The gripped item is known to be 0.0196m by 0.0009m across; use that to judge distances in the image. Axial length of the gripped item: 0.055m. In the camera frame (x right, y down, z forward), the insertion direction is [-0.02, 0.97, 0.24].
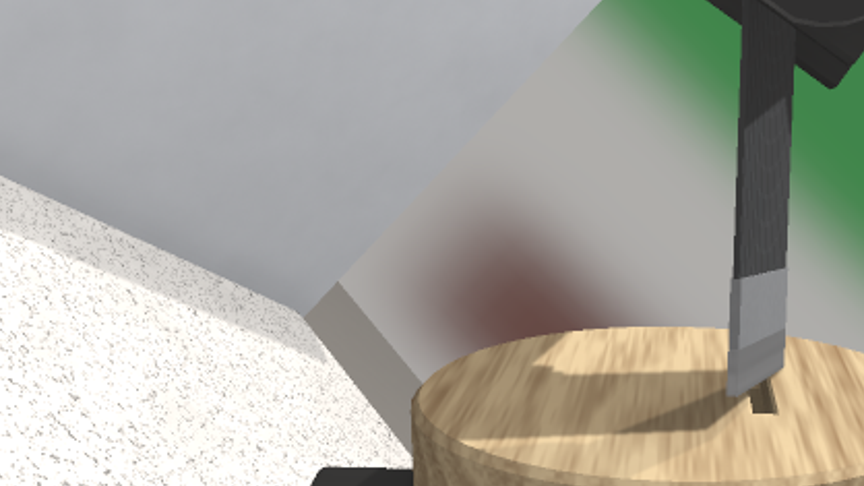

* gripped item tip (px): [757, 380]
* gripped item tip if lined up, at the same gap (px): [758, 365]
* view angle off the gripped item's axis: 81 degrees
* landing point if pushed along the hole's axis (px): [757, 395]
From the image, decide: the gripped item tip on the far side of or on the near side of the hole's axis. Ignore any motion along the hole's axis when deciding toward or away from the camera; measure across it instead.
near side
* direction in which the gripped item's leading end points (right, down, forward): [-0.03, 0.99, 0.11]
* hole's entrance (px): [757, 379]
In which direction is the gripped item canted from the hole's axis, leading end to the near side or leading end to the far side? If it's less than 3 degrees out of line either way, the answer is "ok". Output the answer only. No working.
near side
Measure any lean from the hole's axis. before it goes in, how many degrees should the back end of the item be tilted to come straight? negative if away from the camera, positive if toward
+8°
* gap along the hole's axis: 1.5 mm
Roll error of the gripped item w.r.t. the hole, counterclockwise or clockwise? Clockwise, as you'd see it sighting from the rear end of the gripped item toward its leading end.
clockwise
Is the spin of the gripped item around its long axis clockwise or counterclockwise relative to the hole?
clockwise
